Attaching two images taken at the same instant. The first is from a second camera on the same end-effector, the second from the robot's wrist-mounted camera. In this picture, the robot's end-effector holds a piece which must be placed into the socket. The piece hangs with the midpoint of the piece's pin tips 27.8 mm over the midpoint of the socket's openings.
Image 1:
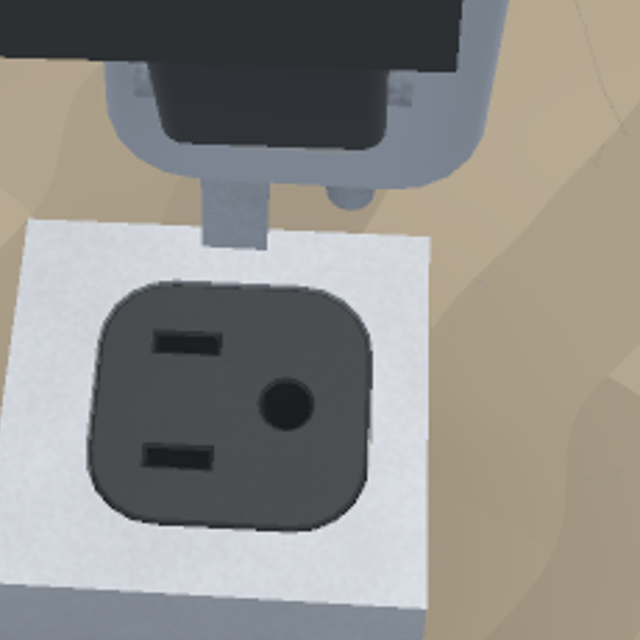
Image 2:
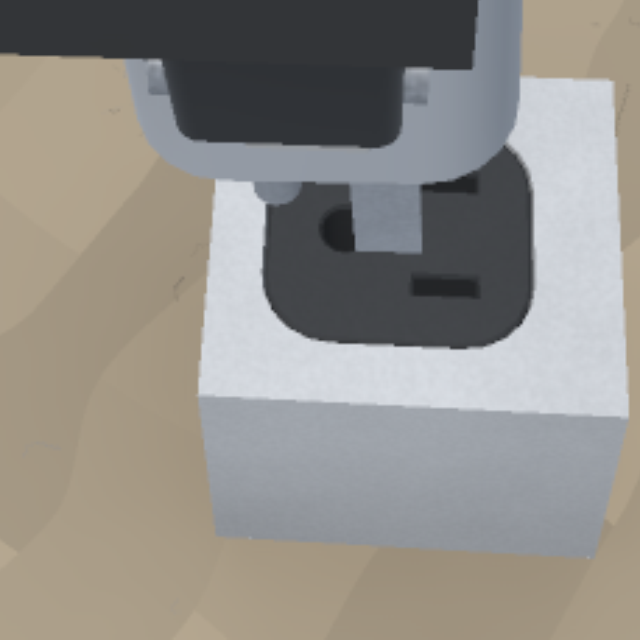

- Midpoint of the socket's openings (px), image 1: (230, 401)
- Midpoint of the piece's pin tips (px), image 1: (290, 188)
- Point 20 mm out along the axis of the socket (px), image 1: (223, 316)
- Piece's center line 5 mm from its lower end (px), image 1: (291, 162)
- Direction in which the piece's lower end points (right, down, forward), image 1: [0.01, 0.63, 0.78]
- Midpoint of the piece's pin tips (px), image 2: (337, 187)
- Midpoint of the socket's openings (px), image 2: (398, 230)
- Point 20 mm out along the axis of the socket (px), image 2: (402, 138)
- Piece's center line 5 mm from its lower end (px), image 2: (335, 161)
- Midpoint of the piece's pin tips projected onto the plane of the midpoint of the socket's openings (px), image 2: (338, 313)
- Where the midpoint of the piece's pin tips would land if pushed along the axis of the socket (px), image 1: (294, 314)
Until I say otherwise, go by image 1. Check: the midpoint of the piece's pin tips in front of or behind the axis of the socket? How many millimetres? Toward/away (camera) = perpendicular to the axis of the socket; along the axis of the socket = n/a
9.5 mm behind
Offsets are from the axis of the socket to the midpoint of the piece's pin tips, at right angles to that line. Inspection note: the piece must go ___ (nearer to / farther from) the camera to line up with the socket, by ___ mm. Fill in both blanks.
Nearer to, 9.5 mm
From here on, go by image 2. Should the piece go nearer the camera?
No
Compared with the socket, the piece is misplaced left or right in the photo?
Left
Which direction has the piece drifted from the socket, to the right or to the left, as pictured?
It has drifted to the left.
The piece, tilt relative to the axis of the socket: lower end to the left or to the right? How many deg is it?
2 deg right
